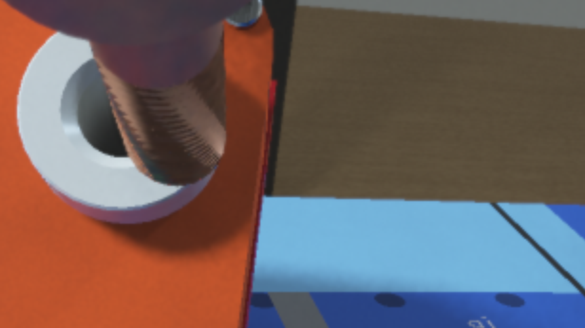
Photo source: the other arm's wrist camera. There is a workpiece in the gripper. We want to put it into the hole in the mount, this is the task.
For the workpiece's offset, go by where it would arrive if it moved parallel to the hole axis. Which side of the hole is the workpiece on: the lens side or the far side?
the lens side
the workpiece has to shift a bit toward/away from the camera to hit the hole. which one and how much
away, 12 mm
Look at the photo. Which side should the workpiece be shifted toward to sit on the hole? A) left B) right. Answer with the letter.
A
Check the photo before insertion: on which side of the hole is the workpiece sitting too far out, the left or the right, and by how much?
The right, 6 mm
